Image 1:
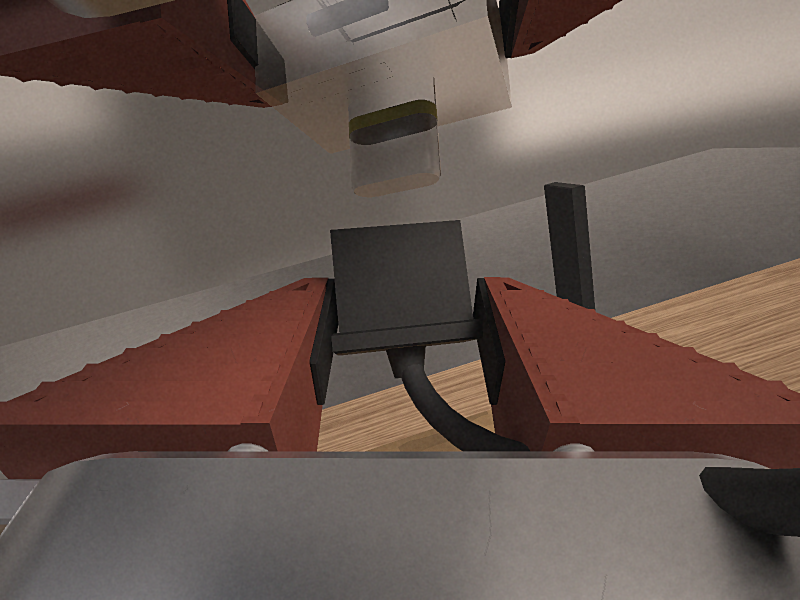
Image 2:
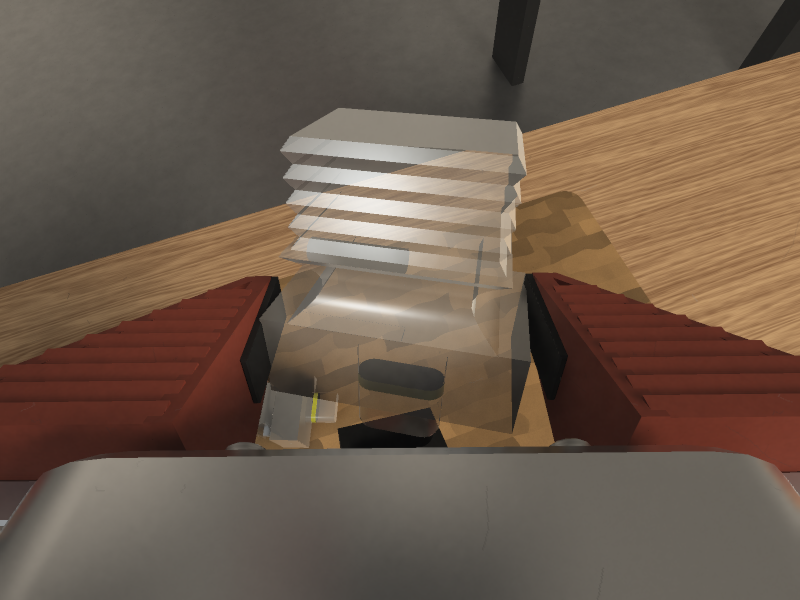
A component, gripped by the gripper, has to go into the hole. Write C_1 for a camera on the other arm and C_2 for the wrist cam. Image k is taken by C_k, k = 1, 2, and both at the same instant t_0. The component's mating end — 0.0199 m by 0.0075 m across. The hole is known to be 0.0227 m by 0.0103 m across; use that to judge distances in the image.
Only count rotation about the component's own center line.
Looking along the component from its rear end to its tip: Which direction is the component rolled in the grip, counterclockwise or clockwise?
Clockwise
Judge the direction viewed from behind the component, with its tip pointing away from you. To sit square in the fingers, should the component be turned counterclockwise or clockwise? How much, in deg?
12.0° counterclockwise
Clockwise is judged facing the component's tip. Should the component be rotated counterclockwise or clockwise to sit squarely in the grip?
Clockwise
